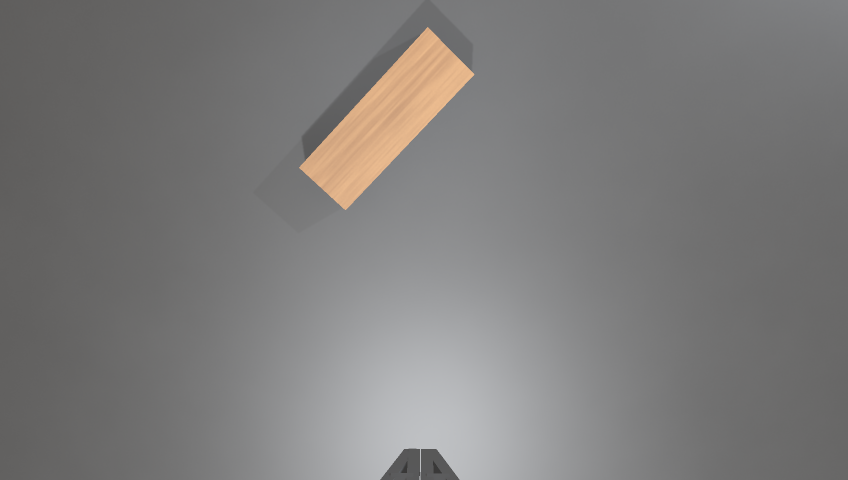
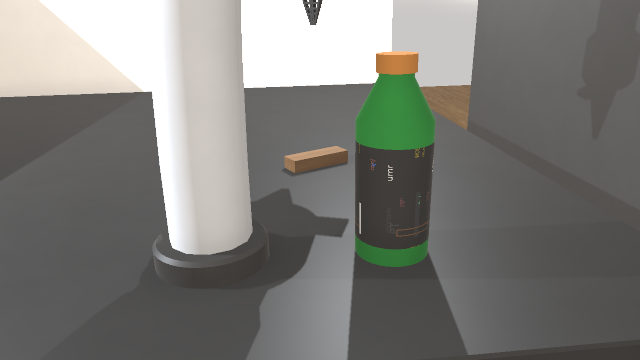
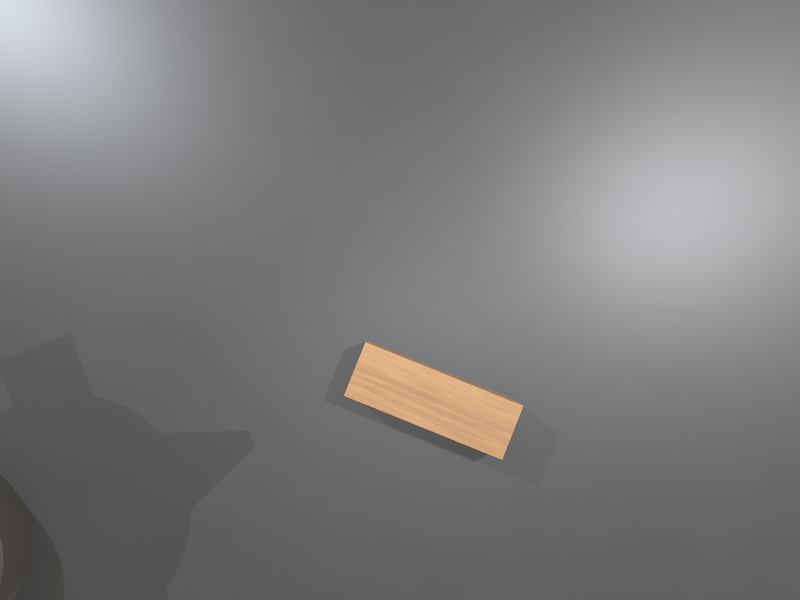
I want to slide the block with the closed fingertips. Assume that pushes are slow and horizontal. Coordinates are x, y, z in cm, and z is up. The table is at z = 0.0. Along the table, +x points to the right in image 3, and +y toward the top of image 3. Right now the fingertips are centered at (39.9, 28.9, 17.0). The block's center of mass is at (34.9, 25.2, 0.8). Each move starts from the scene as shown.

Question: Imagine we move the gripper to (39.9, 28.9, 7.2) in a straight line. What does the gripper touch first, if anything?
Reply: Nothing

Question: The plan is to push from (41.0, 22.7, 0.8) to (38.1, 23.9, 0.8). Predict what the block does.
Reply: It slides along with almost no turn.

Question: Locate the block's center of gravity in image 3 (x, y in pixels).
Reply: (432, 397)
